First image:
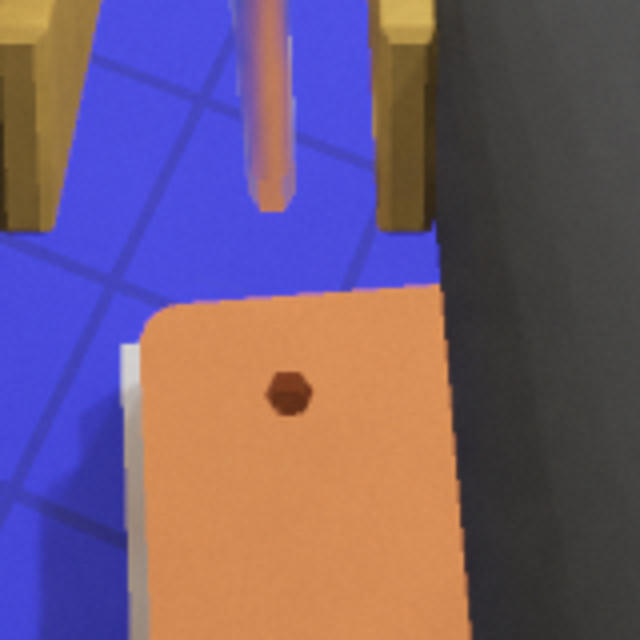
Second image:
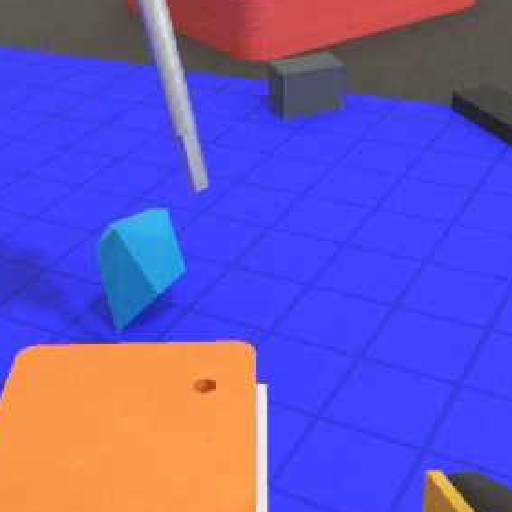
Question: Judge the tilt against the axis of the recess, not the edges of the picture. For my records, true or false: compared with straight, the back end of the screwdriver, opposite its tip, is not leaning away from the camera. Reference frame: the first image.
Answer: True
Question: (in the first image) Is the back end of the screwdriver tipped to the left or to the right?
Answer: left
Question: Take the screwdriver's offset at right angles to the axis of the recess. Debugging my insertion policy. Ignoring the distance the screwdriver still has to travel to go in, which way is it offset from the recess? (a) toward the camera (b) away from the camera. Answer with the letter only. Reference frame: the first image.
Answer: b
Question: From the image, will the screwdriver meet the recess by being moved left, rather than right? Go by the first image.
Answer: No
